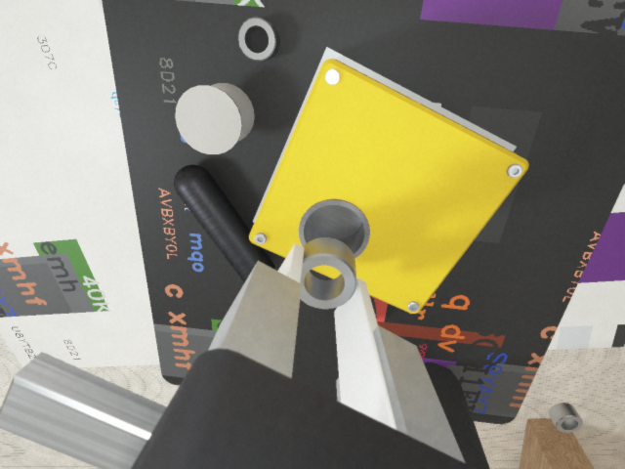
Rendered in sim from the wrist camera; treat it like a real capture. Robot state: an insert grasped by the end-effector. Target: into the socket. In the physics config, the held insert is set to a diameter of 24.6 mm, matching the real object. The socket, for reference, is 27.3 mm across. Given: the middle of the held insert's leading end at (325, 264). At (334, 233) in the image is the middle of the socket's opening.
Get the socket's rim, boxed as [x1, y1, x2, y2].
[303, 205, 364, 259]
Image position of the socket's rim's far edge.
(331, 259)
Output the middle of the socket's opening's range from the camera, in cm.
15.9 cm
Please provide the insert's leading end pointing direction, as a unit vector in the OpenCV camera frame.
[0.06, -0.39, 0.92]
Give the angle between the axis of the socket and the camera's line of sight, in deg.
26°
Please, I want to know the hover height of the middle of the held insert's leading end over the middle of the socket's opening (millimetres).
14.9 mm
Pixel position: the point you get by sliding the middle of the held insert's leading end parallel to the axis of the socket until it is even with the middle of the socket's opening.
(327, 247)
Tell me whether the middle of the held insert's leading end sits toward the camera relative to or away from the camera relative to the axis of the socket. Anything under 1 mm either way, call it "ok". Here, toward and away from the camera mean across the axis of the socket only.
Away
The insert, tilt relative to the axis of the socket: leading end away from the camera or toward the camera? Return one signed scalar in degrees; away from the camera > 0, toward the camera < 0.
2
